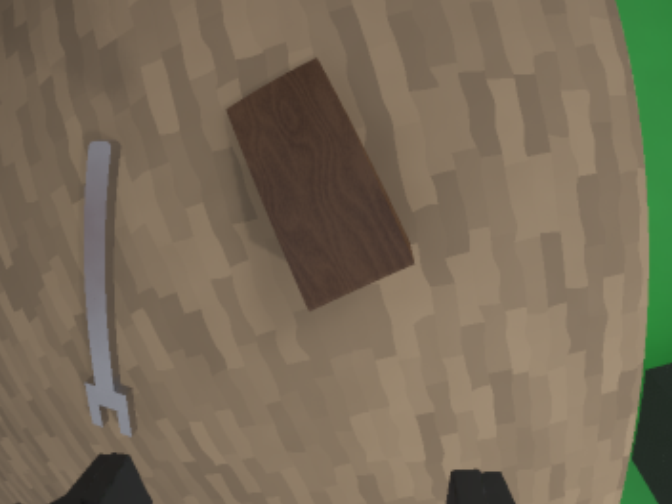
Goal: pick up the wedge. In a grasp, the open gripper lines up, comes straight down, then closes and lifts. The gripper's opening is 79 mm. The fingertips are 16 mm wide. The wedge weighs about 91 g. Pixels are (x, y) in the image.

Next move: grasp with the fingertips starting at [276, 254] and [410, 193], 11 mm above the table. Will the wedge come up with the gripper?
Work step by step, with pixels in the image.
Way in: clear.
The fingers overlap it by 27 mm from their tips.
Width at the pads: 55 mm
Once gripped, the pads press on it head-on.
Weight: about 91 g
Center of mass: [328, 202], 14 mm horizontally from the middle of where it's gripped
The pads can hold that.
Answer: Yes.
